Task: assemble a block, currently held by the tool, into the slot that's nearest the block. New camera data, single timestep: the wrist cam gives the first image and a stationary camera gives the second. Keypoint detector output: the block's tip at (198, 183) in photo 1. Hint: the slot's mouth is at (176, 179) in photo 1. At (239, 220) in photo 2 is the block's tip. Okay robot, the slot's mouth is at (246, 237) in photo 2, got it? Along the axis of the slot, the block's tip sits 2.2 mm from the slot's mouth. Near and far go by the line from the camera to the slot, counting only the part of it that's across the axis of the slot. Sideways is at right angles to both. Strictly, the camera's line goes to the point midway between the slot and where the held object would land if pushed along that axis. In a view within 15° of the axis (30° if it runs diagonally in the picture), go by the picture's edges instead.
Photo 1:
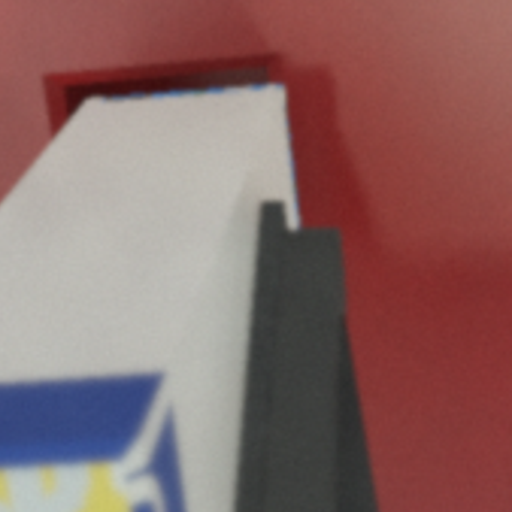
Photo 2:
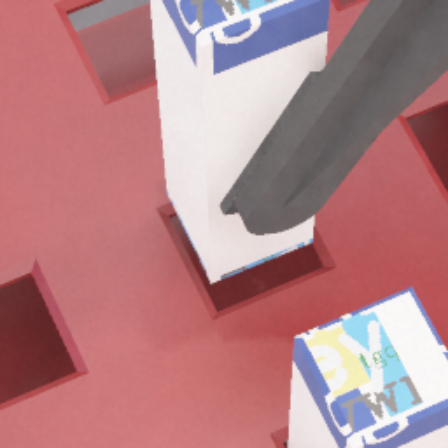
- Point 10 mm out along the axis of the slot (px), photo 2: (245, 210)
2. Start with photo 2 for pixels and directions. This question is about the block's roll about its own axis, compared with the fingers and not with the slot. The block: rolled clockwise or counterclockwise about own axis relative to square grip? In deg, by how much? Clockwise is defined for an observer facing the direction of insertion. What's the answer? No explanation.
Counterclockwise, 2 deg
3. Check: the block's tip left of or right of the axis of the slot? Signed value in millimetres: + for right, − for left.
-1
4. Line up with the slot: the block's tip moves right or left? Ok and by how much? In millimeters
Right, 1 mm
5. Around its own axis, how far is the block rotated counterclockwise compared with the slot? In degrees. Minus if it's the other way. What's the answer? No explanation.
-1
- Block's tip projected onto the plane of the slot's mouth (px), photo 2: (239, 225)
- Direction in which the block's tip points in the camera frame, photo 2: [0.00, 0.39, 0.92]
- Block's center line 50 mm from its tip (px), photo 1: (87, 412)
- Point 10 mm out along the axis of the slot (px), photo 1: (159, 212)
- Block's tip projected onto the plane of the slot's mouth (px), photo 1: (202, 176)
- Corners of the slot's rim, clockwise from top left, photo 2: (168, 212), (274, 168), (324, 263), (216, 309)
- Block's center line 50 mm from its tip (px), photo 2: (237, 61)
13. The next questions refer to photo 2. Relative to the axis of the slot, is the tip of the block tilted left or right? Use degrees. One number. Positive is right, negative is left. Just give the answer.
0
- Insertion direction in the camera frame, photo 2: [0.00, 0.39, 0.92]
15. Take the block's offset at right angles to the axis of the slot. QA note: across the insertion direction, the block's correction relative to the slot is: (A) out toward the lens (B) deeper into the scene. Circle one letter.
A
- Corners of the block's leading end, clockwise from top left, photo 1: (100, 105), (275, 92), (294, 258), (125, 270)
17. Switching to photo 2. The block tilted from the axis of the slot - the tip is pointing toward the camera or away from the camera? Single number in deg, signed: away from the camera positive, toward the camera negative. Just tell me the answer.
0
